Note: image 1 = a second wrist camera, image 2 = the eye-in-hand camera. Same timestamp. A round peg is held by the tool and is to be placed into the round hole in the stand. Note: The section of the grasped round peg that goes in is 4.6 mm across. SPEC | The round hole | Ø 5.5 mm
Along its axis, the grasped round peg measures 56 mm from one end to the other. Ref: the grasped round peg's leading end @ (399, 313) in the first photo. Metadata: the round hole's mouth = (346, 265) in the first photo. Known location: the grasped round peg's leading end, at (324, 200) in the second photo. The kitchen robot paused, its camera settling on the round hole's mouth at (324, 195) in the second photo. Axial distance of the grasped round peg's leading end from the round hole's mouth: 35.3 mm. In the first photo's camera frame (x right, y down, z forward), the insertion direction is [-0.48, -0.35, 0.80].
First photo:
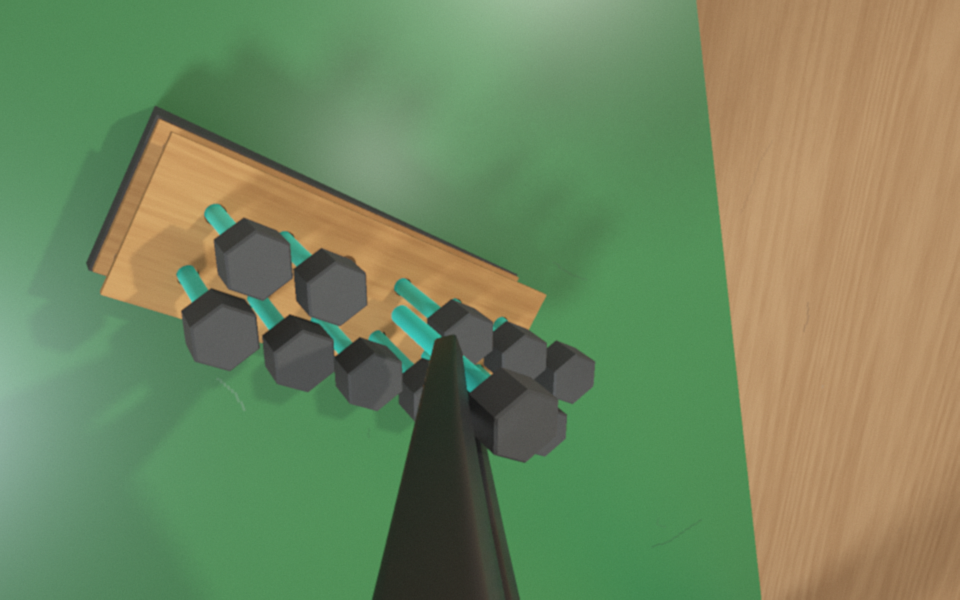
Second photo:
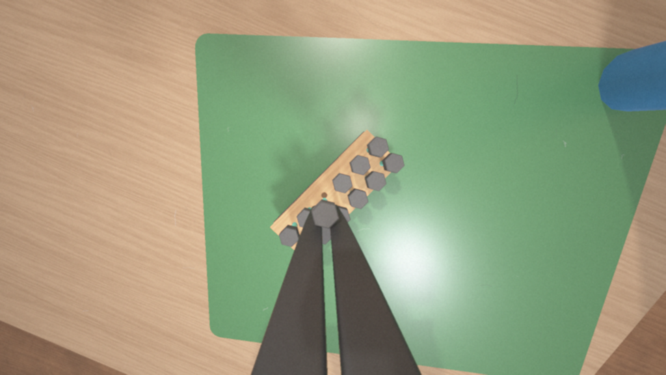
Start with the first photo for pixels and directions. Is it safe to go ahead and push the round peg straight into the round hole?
Yes. It's lined up and straight, so push it straight in.
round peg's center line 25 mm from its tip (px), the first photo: (448, 357)
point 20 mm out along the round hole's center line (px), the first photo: (375, 290)
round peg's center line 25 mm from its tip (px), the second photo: (324, 206)
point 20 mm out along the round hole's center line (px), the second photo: (324, 198)
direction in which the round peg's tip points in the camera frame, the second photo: [-0.04, -0.08, 1.00]
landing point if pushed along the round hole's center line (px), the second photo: (324, 195)
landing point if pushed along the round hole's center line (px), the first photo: (346, 265)
